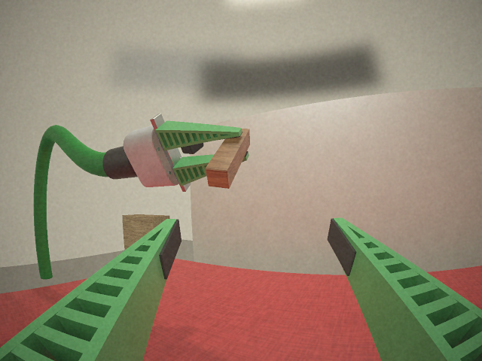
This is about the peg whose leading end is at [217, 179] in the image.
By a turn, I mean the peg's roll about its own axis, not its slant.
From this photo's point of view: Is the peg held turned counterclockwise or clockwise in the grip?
Clockwise
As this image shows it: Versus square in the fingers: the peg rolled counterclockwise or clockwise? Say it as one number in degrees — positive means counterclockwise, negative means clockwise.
-12
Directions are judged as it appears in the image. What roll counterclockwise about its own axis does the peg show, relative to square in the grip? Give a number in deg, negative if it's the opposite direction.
-12
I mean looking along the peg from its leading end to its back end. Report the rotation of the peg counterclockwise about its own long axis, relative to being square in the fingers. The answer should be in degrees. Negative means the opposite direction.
-12
